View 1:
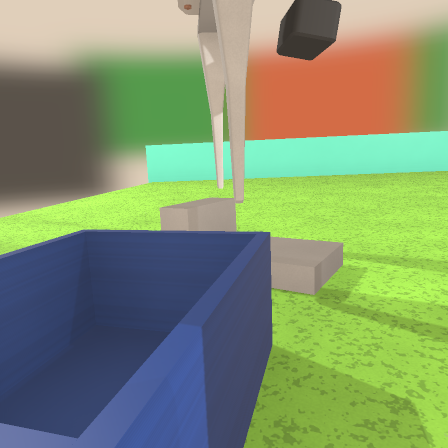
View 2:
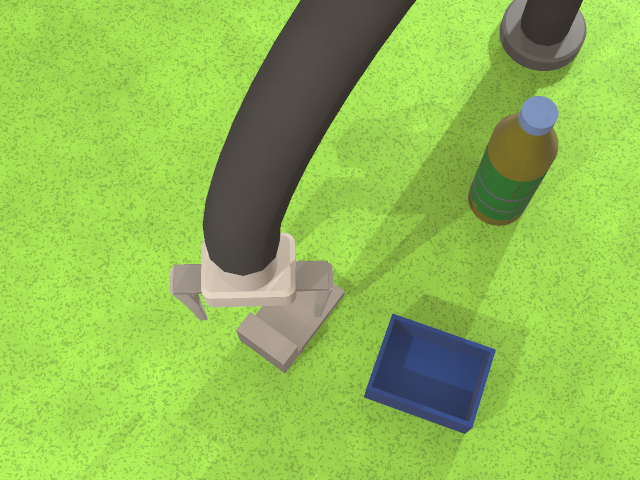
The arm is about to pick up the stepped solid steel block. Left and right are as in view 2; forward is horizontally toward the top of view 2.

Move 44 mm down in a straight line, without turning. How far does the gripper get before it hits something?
About 31 mm
